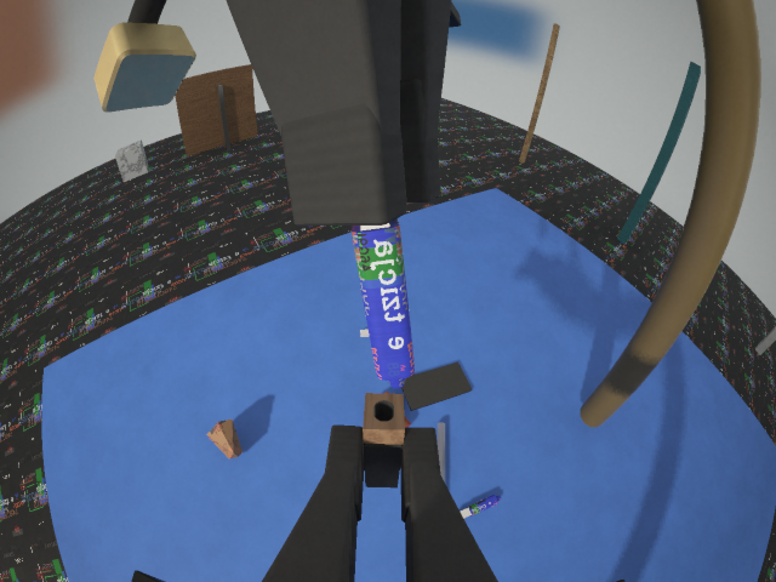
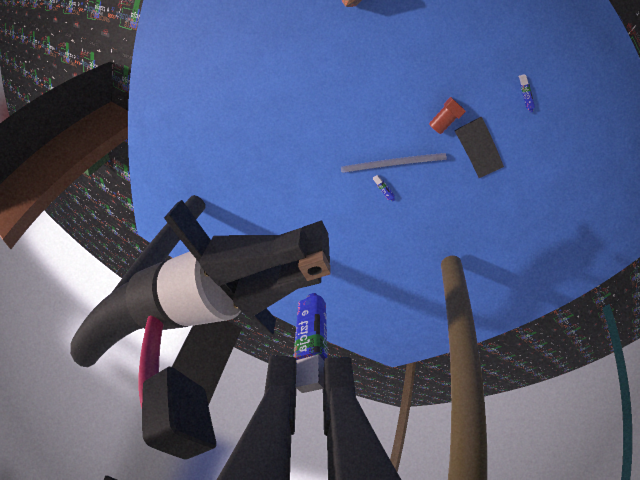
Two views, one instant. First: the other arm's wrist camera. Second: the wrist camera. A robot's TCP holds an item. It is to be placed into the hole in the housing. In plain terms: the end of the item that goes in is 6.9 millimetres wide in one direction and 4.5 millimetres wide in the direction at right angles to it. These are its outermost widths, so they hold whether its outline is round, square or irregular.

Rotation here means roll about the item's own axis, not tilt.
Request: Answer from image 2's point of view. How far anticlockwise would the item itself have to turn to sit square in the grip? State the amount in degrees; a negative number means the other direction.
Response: -28
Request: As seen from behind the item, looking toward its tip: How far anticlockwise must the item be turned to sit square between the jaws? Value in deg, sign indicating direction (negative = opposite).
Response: -28
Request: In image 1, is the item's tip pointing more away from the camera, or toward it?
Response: away
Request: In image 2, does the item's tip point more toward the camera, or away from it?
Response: away
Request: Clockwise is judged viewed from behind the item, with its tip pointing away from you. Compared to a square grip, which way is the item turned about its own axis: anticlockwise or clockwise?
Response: anticlockwise
